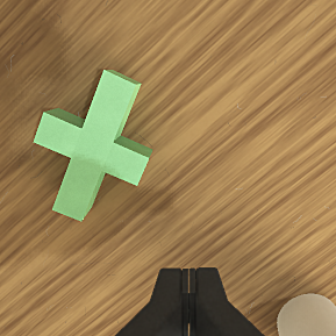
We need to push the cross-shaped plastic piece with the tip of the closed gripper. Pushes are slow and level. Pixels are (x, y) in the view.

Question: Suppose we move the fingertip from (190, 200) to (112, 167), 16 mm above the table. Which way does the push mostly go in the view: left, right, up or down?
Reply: left

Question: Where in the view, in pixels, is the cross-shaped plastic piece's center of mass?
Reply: (97, 146)

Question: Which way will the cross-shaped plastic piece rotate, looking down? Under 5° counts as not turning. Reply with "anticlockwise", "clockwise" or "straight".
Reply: clockwise
